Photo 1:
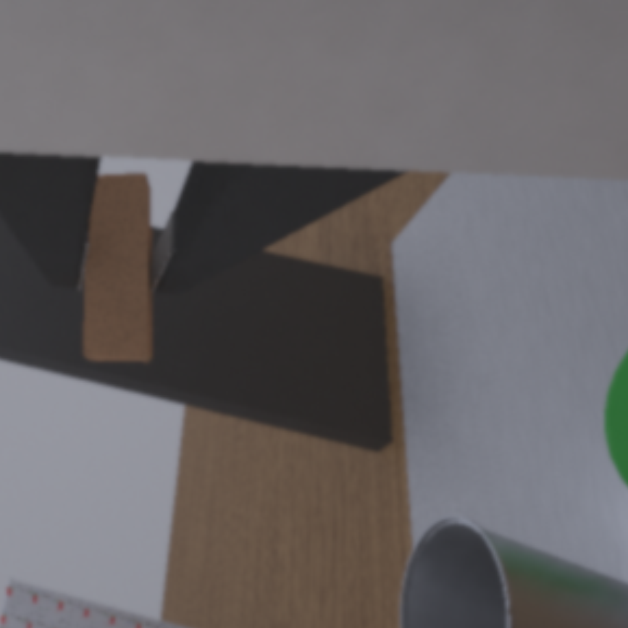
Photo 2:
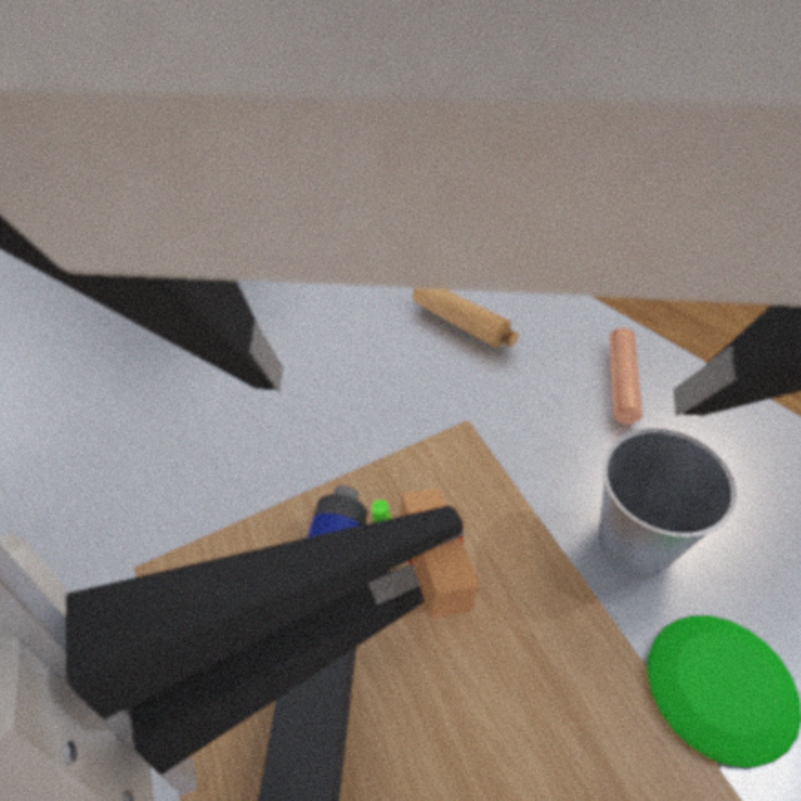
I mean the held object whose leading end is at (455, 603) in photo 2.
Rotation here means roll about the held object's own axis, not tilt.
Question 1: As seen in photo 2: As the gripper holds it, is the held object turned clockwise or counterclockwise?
Clockwise
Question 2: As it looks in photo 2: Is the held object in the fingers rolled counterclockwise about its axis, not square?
No
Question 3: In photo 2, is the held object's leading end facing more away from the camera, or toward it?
Toward
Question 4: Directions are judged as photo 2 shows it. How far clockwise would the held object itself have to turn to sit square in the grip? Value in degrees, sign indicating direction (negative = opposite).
-11
